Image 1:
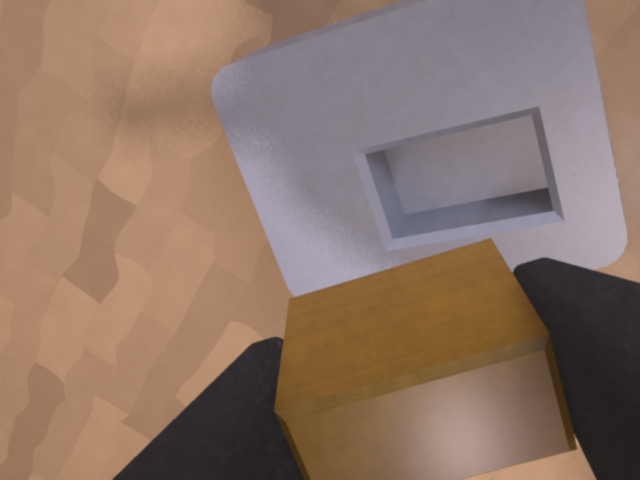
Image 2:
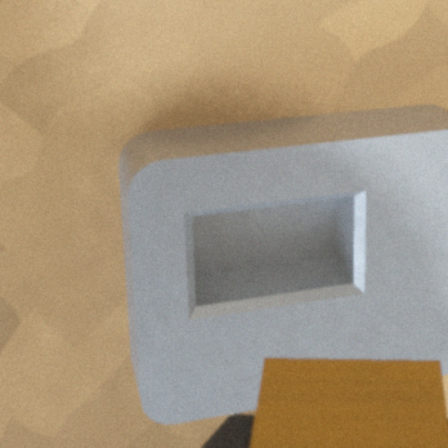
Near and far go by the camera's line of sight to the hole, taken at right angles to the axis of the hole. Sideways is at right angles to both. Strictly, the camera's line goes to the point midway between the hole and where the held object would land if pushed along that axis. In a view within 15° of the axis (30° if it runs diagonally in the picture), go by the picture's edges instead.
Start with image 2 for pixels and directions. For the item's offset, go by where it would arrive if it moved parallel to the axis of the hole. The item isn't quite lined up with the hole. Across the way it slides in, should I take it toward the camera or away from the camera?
toward
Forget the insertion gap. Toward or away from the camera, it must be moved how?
Toward the camera
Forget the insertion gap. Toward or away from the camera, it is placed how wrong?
Too far away from the camera
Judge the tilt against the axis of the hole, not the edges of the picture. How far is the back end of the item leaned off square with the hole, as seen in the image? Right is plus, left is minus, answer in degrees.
-17°
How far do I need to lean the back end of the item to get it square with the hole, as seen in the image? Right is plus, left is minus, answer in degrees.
17°
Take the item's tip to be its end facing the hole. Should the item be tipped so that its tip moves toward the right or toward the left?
Its tip should move toward the left.
